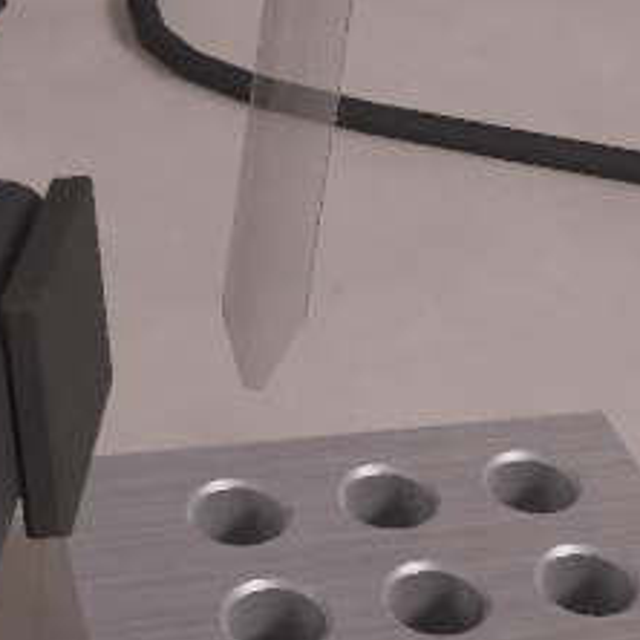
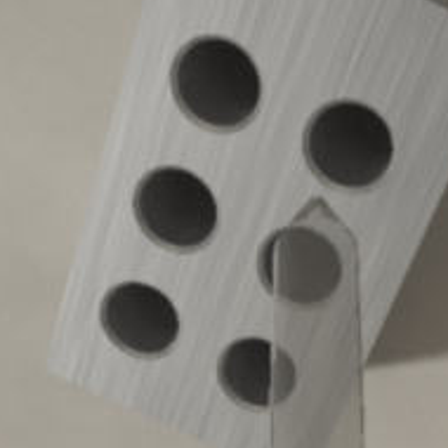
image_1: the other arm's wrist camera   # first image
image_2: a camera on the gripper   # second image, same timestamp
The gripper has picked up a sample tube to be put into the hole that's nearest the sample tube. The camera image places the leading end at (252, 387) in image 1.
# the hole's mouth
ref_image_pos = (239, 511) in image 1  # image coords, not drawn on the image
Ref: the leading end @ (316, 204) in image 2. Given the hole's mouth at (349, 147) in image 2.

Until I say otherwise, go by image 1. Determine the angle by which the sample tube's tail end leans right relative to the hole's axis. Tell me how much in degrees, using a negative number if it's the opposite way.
3

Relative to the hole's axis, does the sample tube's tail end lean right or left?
Right

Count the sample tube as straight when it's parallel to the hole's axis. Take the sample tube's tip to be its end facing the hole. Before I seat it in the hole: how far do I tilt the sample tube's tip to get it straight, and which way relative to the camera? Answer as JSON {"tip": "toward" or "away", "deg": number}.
{"tip": "away", "deg": 20}

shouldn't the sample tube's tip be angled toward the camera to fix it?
no

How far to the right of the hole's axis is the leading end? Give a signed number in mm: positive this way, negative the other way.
0

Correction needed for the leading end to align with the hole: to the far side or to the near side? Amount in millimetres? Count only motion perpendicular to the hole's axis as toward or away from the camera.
0 mm
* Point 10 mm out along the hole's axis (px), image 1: (245, 440)
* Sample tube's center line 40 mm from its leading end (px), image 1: (304, 28)
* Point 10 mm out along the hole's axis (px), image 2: (330, 178)
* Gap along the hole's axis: 17 mm
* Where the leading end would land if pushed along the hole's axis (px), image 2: (349, 151)
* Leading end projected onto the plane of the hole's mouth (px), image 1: (242, 510)

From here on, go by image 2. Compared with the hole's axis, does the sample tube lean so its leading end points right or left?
Left
